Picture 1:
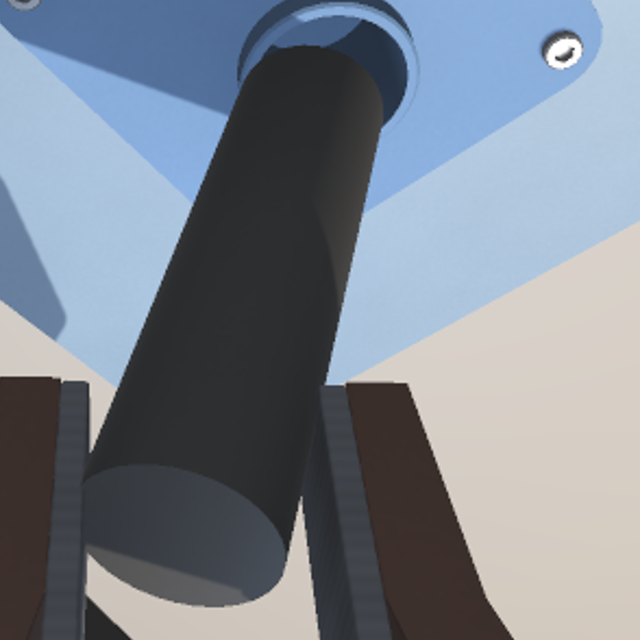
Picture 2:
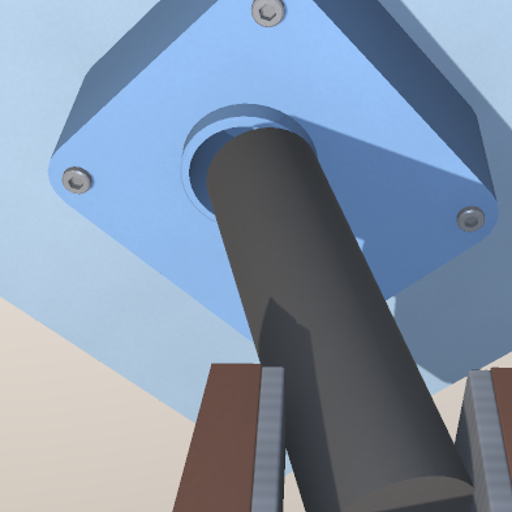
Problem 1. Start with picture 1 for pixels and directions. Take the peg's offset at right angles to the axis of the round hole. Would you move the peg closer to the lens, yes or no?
Yes

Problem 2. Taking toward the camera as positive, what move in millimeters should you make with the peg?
1.1 mm

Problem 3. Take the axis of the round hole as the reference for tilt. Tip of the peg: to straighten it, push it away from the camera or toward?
Toward

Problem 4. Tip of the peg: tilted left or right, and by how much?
Right by 15°

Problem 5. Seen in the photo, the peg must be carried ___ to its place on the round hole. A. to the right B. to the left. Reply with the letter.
A

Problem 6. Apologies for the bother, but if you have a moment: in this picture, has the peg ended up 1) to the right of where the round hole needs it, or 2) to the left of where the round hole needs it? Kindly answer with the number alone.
2

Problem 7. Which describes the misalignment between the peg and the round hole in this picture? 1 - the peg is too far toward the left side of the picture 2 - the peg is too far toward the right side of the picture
1
